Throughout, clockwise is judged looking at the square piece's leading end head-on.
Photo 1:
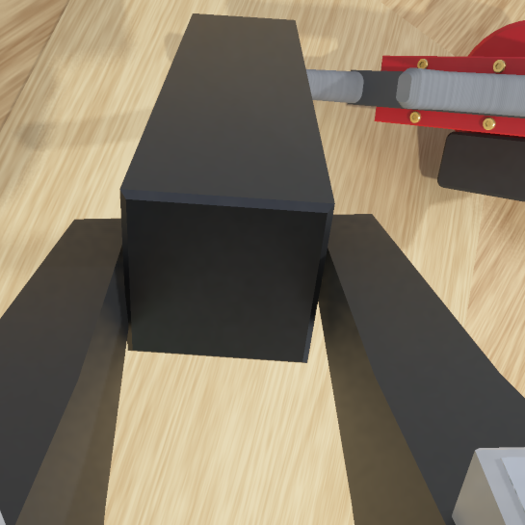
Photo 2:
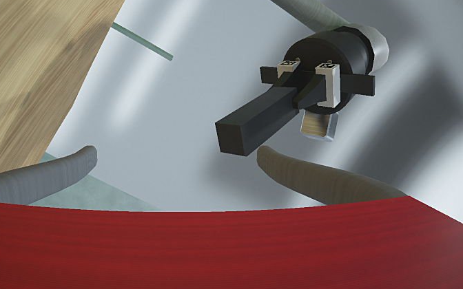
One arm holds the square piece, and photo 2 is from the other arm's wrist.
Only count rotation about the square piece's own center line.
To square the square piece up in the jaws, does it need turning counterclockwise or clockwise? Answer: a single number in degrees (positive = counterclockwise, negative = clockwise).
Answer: -4

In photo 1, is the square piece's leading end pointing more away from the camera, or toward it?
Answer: away
